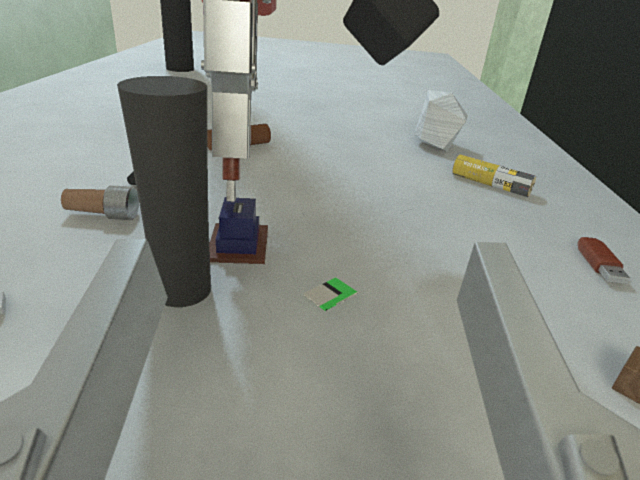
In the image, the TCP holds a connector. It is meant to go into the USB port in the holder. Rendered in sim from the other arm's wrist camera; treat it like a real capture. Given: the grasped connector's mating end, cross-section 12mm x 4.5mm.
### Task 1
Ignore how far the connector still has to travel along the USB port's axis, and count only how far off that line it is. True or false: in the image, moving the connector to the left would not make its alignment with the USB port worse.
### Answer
False
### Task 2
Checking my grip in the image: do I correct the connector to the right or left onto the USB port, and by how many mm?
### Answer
Right, 3.9 mm
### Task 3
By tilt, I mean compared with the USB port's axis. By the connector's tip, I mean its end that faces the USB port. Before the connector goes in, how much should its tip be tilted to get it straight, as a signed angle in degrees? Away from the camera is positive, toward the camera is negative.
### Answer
+20°
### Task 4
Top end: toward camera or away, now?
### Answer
away
